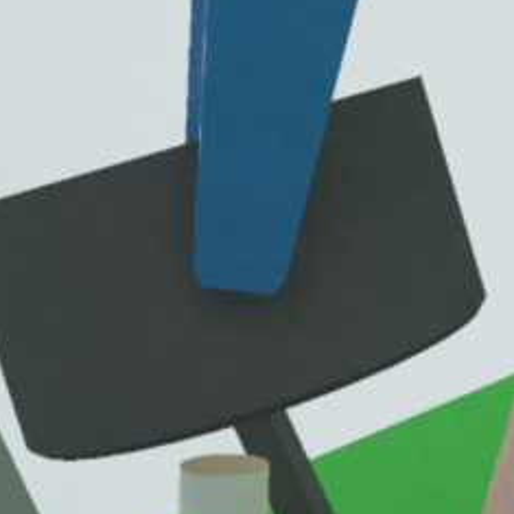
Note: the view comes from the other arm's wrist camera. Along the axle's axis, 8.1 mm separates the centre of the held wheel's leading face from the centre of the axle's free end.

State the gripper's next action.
Swing the held wheel's tail end 19° right, pivoting on its leading end. Move the held wheel 3.3 mm left. Then slide it straight on.
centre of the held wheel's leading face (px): (265, 370)
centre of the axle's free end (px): (224, 464)
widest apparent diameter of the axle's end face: 89 px
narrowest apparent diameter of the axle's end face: 22 px
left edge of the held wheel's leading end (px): (31, 446)
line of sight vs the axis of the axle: 76°
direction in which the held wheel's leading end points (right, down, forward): [0.28, 0.96, 0.06]
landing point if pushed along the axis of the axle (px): (262, 463)
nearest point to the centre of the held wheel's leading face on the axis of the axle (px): (227, 370)
